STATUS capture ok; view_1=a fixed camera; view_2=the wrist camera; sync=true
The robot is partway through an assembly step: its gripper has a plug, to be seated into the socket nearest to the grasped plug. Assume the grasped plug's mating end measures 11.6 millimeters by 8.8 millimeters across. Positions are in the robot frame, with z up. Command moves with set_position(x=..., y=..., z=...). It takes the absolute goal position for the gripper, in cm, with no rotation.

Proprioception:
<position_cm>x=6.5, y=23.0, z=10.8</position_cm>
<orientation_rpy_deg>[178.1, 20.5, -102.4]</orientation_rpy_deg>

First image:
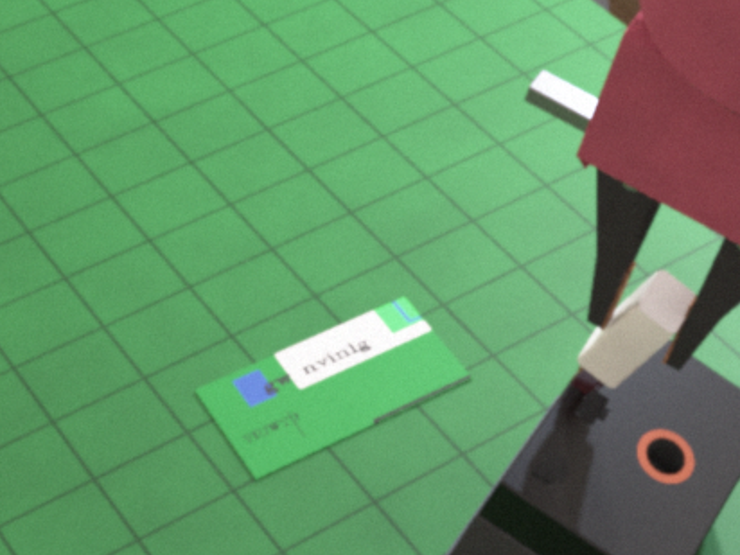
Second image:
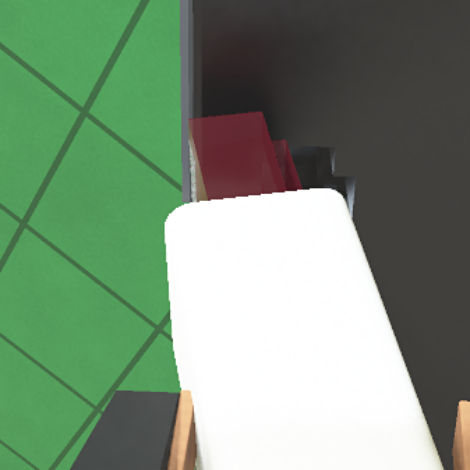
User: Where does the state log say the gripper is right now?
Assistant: x=6.5, y=23.0, z=10.8

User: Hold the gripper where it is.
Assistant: set_position(x=6.5, y=23.0, z=10.8)
